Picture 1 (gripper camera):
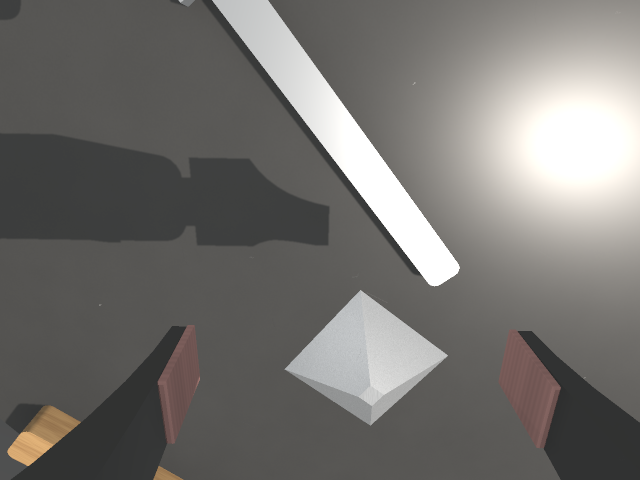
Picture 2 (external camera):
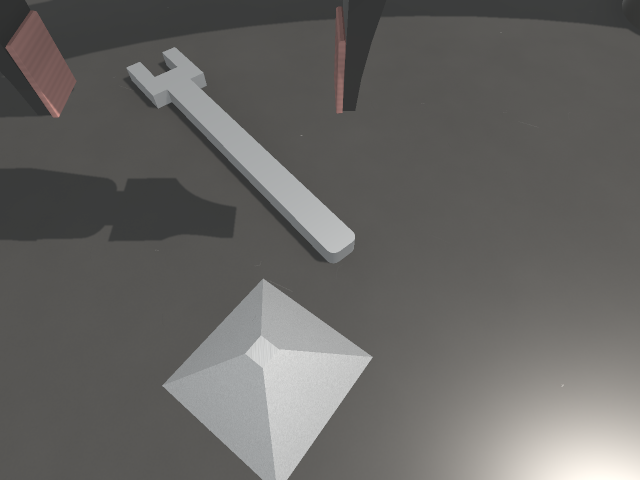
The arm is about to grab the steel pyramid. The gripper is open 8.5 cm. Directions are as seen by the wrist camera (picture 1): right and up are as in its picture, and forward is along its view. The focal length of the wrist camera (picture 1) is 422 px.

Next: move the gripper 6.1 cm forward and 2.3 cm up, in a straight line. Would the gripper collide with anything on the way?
No
